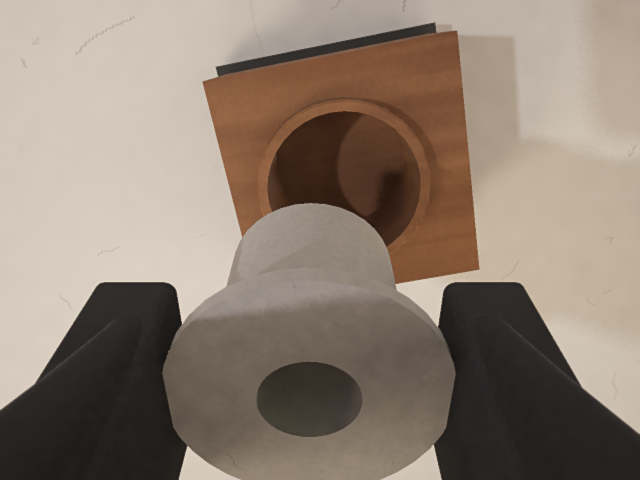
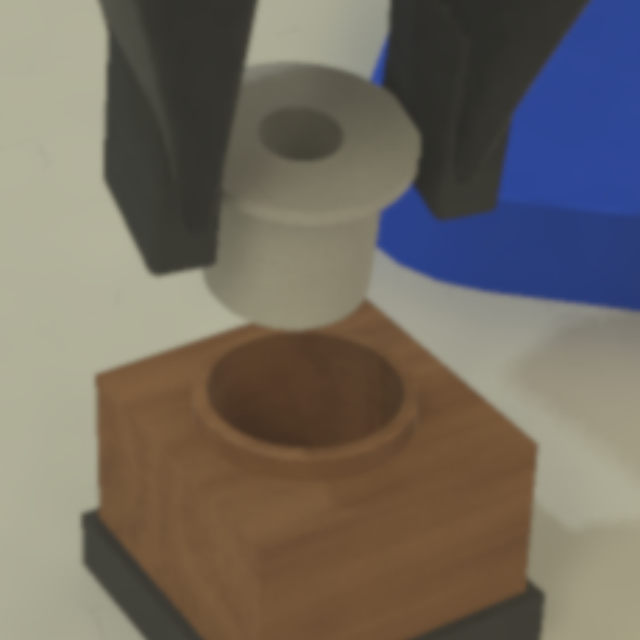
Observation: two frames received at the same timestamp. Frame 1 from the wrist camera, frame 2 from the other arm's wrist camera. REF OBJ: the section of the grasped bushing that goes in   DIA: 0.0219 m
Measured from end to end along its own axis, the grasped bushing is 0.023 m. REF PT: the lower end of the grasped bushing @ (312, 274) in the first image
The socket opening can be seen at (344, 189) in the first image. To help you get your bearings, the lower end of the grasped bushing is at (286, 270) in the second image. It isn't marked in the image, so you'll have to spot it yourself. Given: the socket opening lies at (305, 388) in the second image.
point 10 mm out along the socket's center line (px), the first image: (347, 205)
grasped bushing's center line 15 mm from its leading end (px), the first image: (310, 348)
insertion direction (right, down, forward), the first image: [0.00, -0.34, 0.94]
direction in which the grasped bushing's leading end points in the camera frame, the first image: [0.00, -0.50, 0.87]
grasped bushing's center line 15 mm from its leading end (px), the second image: (295, 181)
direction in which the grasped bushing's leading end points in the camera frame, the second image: [-0.05, 0.78, 0.62]
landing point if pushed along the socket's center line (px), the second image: (283, 420)
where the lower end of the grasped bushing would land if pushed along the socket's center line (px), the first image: (313, 220)
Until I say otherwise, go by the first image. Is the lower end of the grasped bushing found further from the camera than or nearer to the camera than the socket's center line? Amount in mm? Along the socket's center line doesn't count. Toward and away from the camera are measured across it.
5.3 mm further
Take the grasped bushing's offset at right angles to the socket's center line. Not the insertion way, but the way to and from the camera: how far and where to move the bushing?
5.3 mm closer to the camera
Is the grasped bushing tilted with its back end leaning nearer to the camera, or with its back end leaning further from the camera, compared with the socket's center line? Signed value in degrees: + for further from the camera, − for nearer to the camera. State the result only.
+10
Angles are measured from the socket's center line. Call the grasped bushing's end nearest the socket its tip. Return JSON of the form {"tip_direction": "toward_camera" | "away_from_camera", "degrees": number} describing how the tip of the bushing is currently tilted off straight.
{"tip_direction": "toward_camera", "degrees": 10}
